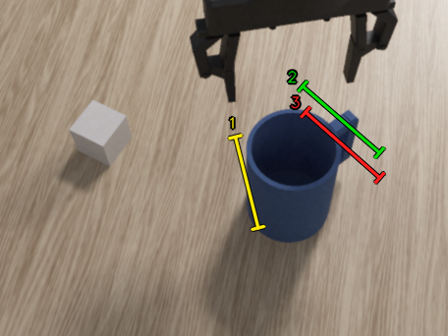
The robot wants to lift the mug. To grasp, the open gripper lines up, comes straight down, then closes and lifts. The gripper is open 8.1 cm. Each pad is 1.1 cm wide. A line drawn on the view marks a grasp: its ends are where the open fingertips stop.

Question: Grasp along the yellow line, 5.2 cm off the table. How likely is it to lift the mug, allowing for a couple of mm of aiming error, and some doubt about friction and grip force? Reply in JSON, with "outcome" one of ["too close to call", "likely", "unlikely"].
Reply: {"outcome": "unlikely"}
